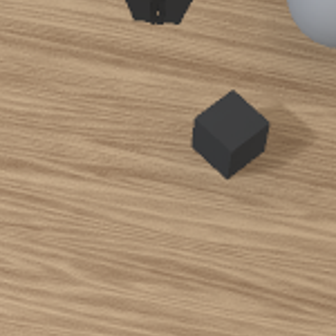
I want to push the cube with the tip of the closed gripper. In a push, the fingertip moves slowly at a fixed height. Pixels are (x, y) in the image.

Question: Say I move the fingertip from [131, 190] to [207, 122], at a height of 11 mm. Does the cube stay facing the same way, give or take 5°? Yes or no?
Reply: No
